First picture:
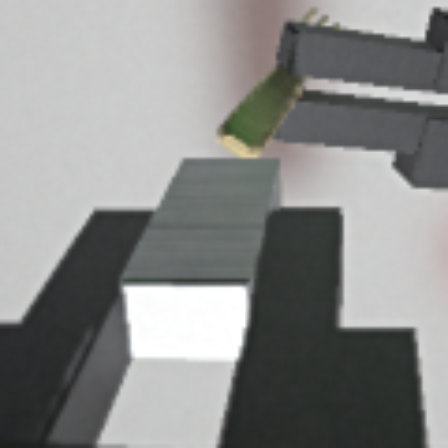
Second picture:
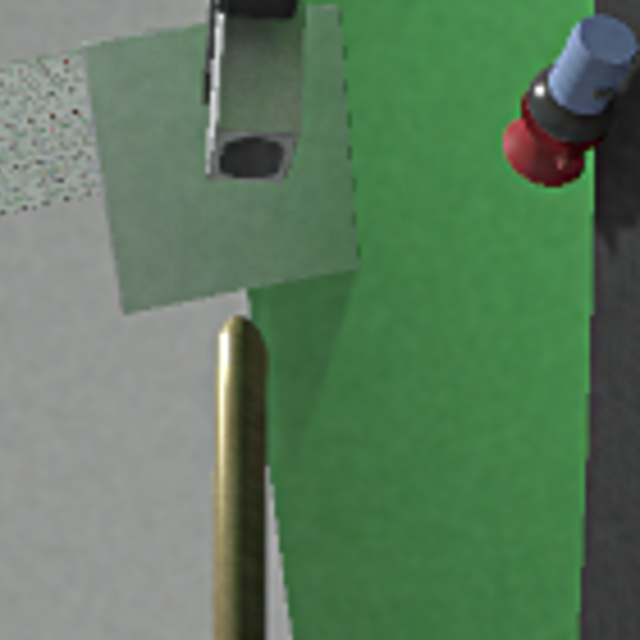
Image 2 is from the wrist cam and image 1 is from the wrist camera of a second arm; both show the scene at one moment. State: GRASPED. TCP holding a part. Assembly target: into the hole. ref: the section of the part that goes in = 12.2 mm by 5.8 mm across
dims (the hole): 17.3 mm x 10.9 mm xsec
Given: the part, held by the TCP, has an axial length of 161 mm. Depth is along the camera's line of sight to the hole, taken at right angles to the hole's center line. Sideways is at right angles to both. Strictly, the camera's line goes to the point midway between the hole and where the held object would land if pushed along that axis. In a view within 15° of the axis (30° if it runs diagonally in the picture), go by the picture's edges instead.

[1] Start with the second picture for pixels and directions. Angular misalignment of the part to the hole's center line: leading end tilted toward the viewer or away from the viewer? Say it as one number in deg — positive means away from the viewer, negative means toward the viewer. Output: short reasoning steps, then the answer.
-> If it were straight, the part would be seen about 73° from end-on
It's seen about 66° from end-on
Its rear end leans 73 - 66 = 7° toward the viewer, so its leading end points away from the viewer
Answer: 7

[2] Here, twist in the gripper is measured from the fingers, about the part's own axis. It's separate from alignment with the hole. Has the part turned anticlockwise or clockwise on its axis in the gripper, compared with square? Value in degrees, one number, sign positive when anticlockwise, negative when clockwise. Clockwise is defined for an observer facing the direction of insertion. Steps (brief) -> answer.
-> Across its leading end, its midline runs from [234, 326] to [252, 322]
Square in the fingers, that would run from [233, 324] to [253, 323]
So it's rolled about 19° anticlockwise
Answer: 19

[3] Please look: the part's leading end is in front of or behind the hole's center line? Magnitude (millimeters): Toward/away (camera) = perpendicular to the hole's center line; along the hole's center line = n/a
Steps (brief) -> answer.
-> The second picture: leading end at [243, 324], hole at [251, 159]
The first picture: leading end at [235, 146], hole at [233, 189]
Let g be the gap along the axis, d the offset away from the second picture's camera, and s the offset to the right in the second picture
s ≈ -0.2 mm
In the second picture it looks 27.8 mm out along the axis: 0.9 g + 0.43 d = 27.8
In the first picture it looks -3.0 mm across the axis (right is positive): -0.96 d - 0.28 s = -3.0
Solving: g = 29.4 mm, d = 3.2 mm
Answer: 3.2 mm behind

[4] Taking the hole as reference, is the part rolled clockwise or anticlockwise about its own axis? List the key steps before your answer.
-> Across its leading end, its midline runs from [234, 326] to [252, 322]
Matched to the hole, that would run from [233, 323] to [253, 325]
So it's rolled about 33° anticlockwise
Answer: anticlockwise

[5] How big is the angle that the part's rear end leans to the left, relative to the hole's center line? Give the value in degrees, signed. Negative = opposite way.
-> -1

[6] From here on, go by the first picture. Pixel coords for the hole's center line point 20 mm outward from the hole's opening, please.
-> [243, 159]

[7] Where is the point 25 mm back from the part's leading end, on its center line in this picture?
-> [257, 117]

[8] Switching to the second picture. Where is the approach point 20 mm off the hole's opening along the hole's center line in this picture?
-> [247, 266]

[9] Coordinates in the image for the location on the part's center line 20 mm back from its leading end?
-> [241, 437]

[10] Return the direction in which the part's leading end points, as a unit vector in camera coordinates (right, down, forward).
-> [-0.03, -0.97, 0.22]

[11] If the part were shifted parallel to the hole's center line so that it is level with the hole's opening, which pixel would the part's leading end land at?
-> [249, 166]

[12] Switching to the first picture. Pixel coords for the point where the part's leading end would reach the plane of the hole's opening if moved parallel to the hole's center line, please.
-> [218, 189]

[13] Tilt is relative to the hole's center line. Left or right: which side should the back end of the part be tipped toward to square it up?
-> Left

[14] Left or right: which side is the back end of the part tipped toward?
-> Right

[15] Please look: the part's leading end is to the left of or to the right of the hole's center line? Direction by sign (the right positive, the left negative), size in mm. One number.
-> -3.0

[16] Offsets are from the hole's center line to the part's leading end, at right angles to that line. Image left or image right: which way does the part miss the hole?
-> Image left
